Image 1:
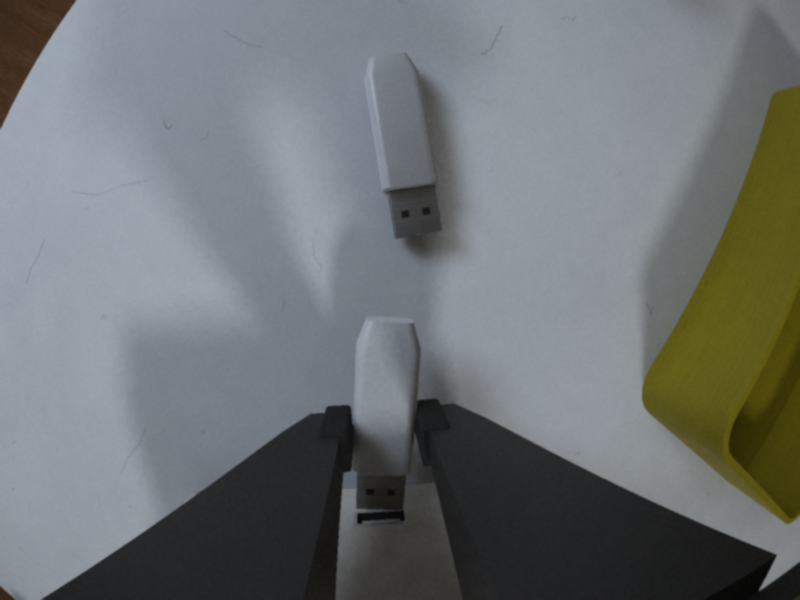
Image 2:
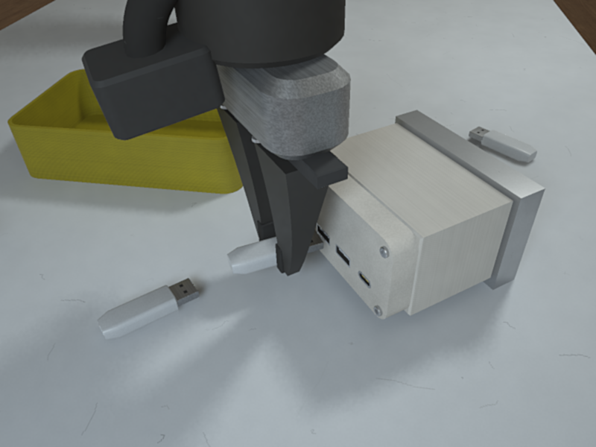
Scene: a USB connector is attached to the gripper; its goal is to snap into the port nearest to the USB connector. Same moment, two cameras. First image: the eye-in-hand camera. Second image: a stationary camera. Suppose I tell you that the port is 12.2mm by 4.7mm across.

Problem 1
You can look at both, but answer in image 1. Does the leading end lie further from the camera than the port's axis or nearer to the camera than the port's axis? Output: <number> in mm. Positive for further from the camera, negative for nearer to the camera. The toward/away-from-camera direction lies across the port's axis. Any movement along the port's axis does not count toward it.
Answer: 2
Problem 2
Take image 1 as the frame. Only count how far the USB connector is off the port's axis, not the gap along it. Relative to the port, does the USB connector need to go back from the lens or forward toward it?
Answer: Forward toward the lens, 2 mm.
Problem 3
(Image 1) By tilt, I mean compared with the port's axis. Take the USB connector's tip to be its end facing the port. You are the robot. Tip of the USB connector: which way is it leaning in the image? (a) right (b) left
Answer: b
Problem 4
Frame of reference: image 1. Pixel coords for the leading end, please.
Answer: [379, 505]
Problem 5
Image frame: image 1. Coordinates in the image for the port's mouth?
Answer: [380, 517]
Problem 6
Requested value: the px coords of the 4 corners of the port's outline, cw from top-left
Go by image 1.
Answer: [357, 513], [403, 510], [405, 520], [356, 524]
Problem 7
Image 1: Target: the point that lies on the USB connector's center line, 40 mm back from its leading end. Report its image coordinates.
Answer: [387, 358]
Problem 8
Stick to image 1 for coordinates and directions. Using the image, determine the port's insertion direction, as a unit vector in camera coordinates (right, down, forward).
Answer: [0.06, 0.99, 0.14]
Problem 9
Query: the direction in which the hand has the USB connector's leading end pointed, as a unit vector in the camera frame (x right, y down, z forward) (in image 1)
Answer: [-0.06, 0.99, 0.13]
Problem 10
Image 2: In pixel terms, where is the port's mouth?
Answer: [323, 234]
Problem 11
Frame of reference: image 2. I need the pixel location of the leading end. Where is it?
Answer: [319, 238]
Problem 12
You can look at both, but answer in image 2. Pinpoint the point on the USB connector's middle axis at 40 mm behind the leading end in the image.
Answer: [247, 259]
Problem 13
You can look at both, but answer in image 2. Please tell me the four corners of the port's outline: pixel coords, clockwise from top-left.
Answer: [317, 224], [329, 237], [329, 244], [317, 231]
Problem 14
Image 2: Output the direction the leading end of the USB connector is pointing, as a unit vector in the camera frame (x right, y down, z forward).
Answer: [0.93, -0.25, 0.27]
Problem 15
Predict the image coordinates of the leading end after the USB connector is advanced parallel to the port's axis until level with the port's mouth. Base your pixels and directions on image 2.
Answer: [323, 237]
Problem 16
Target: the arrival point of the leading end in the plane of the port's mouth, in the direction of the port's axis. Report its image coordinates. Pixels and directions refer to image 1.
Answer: [380, 512]
